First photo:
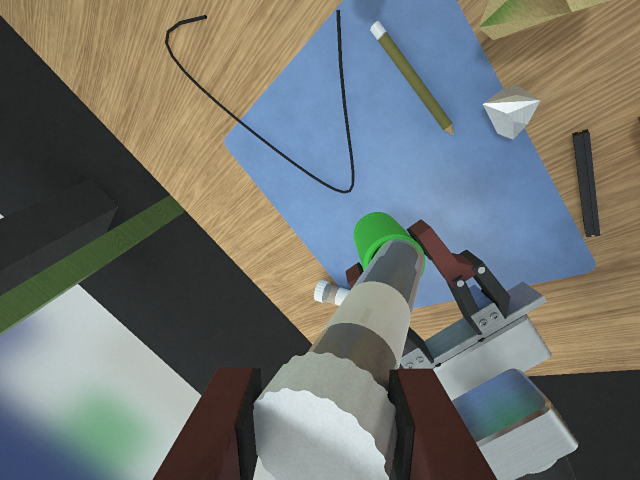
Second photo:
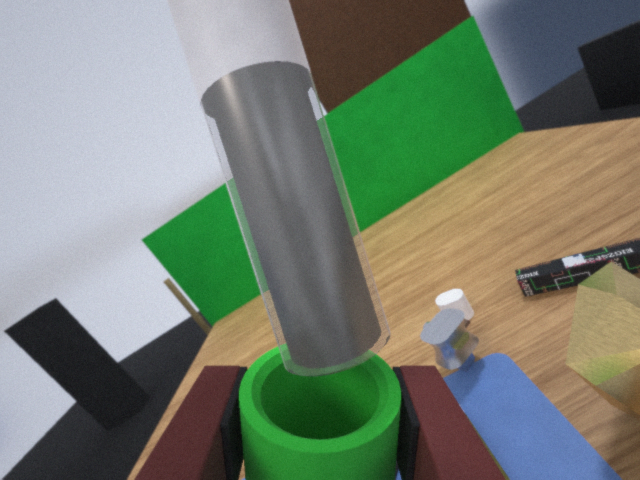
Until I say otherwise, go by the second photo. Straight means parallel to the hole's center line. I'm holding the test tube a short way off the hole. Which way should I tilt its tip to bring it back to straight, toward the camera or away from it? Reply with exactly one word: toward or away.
away

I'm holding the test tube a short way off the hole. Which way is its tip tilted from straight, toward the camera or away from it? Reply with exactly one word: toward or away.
toward

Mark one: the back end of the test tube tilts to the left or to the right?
left

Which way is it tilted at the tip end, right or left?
right

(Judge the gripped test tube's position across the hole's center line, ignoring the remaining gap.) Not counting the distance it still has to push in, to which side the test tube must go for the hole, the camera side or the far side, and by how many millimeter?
To the camera side, 3.5 mm.

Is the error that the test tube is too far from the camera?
Yes

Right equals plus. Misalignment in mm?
4.4 mm

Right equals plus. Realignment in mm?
-4.4 mm

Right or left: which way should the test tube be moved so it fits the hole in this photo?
left
